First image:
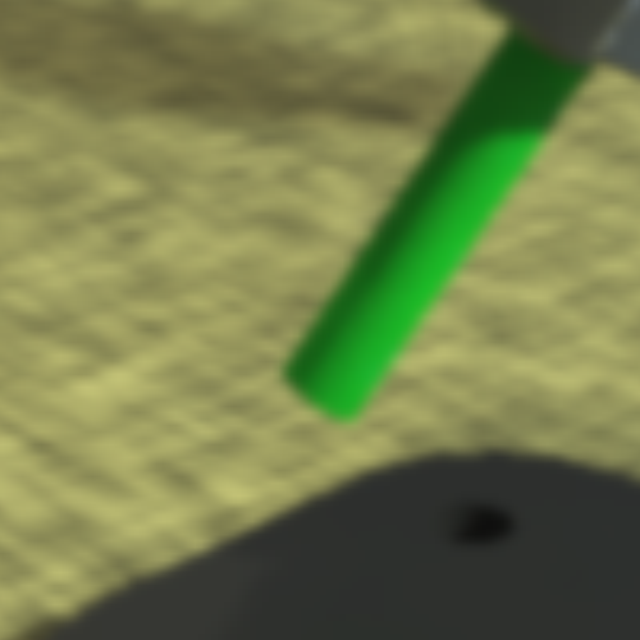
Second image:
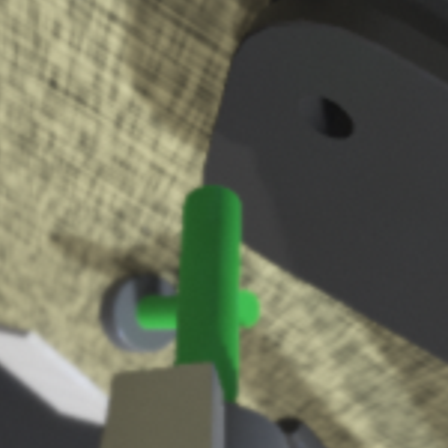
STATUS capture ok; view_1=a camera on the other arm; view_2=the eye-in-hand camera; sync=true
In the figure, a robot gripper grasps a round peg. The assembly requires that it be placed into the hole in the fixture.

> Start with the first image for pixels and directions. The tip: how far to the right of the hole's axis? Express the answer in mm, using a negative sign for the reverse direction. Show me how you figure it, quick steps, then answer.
Tip at x=319, y=392, hole at x=469, y=523
Gap along the axis ≈ 12.9 mm
Pushed straight in, it lands at x=319, y=537
Its miss has a component of 150.0 px to the left
Scale that way ≈ 12.13 px/mm
Offset = 150.0 / 12.13 = 12.4 mm
So: -12.4

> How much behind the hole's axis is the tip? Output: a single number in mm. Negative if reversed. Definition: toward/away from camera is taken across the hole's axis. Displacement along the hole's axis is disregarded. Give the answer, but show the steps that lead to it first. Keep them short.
The first image: tip at x=319, y=392, hole at x=469, y=523
The second image: tip at x=211, y=206, hole at x=326, y=117
Let g be the gap along the axis, d the offset away from the first image's camera, and s the offset to the right in the first image
s ≈ -12.4 mm
In the first image it looks 10.1 mm out along the axis: 0.9 g + 0.44 d + 0.01 s = 10.1
In the second image it looks 16.7 mm out along the axis: 0.85 g - 0.38 d - 0.36 s = 16.7
Solving: g = 12.9 mm, d = -3.2 mm
So: -3.2

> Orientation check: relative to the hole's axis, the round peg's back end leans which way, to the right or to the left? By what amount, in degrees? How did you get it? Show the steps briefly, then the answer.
Tip at x=319, y=392
30 mm back along its center line: x=521, y=91
If it were straight, that would be at x=318, y=38
The difference has a component of 203.7 px to the right
At about 12.8 px/mm, that's 203.7 / 12.8 = 15.9 mm
Its back end leans asin(15.9 / 30) = 32° that way, so its tip points to the left
So: Right, 32°
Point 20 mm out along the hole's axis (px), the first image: x=472, y=299
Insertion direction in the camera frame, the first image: [0.01, 0.96, 0.27]
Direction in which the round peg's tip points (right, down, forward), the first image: [-0.52, 0.82, 0.24]
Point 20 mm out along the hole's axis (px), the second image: x=249, y=248
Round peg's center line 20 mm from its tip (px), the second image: x=207, y=326
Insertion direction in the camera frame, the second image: [0.46, -0.84, 0.28]
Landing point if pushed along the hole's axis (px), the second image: x=258, y=128

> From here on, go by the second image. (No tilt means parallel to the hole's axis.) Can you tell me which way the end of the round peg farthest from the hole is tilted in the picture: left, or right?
Right

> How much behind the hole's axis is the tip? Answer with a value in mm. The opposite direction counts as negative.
11.0
